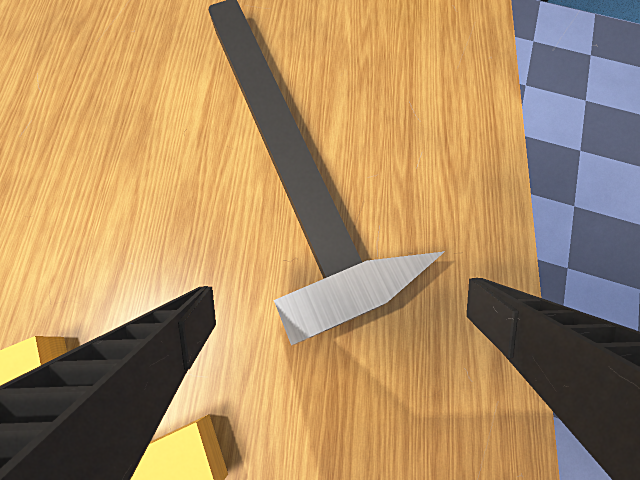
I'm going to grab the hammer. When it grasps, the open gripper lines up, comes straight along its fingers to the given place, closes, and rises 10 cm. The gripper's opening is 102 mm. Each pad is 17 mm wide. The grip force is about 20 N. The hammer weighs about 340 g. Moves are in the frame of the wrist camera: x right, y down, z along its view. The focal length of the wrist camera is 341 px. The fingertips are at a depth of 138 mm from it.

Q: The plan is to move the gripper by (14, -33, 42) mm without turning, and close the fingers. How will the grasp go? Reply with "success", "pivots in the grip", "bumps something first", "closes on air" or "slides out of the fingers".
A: closes on air
